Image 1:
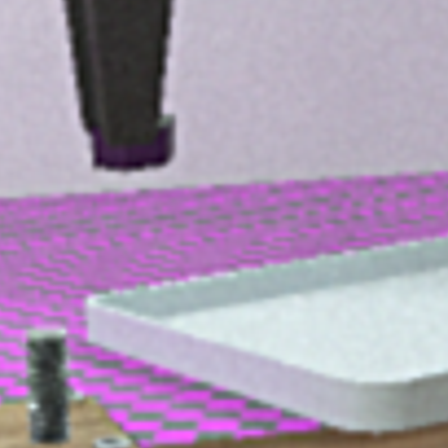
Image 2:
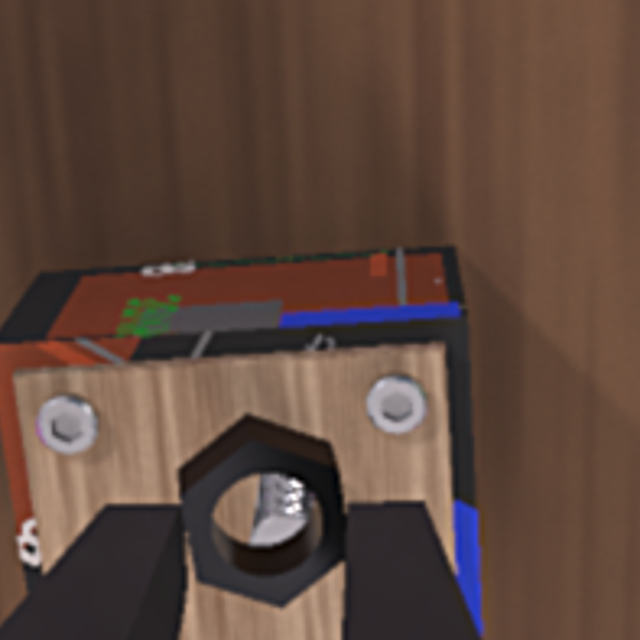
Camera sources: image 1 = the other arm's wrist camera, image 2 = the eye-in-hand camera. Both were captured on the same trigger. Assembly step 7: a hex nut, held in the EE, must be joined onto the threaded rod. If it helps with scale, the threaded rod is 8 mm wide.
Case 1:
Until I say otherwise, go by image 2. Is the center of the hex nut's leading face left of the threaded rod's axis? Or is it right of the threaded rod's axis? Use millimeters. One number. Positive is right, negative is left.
-3.0
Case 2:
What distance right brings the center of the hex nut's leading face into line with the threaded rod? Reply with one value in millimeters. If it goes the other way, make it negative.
3.0
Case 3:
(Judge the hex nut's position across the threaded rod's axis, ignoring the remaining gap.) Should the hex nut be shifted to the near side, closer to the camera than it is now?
No
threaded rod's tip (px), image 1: x=45, y=331
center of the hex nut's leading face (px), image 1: x=133, y=162
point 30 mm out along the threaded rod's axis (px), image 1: x=38, y=155
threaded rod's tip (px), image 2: x=287, y=550
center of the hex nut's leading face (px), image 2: x=261, y=495
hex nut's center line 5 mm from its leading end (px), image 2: x=265, y=517
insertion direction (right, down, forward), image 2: [-0.01, -0.42, 0.91]
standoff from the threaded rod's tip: 27.1 mm
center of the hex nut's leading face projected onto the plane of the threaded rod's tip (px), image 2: x=277, y=396
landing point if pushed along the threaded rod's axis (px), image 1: x=136, y=321
